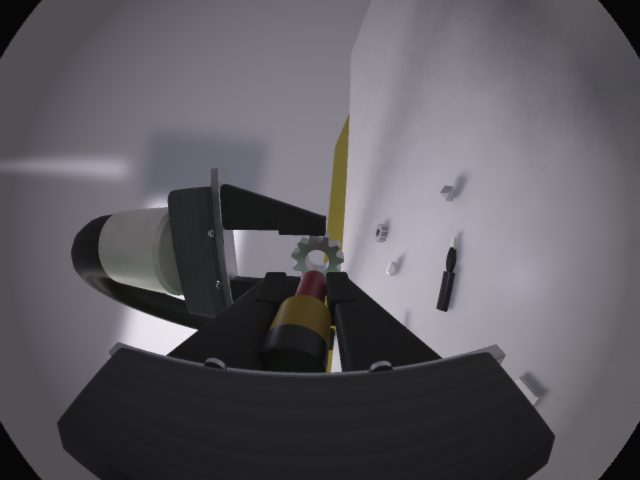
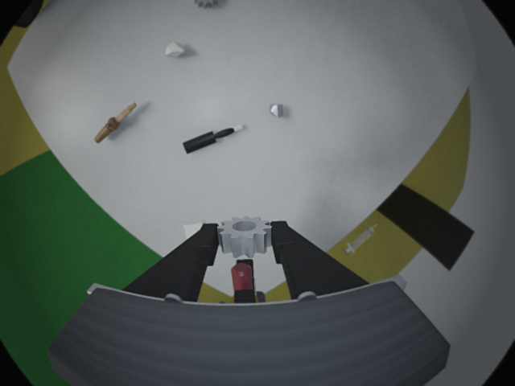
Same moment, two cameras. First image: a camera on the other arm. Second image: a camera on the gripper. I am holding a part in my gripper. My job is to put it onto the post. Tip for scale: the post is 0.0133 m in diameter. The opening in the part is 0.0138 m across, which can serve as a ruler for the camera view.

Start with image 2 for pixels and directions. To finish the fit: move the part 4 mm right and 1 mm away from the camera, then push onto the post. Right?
Not yet. That move goes the wrong way. Move the part 4 mm left and 1 mm away from the camera. Then slide it straight on.
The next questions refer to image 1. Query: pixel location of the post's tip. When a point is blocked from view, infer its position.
(314, 280)
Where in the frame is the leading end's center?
(317, 261)
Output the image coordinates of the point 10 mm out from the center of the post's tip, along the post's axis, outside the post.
(316, 273)
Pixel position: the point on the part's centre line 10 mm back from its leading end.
(318, 255)
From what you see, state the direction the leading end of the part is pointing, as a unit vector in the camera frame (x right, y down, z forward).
[-0.10, 0.27, -0.96]
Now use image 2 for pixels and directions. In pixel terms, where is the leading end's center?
(245, 244)
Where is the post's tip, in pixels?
(241, 267)
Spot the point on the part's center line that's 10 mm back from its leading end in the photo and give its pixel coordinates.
(244, 228)
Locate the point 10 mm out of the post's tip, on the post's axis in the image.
(239, 254)
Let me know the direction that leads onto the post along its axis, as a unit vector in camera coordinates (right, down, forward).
[0.03, 0.97, 0.25]
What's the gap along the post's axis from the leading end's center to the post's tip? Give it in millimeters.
18 mm
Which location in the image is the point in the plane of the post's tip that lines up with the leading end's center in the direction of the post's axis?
(246, 267)
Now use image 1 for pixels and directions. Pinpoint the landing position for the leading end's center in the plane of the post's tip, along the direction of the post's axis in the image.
(313, 274)
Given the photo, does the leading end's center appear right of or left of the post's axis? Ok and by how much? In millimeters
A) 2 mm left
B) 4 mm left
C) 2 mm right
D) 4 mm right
A
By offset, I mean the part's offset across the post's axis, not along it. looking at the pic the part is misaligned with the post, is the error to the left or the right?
to the left
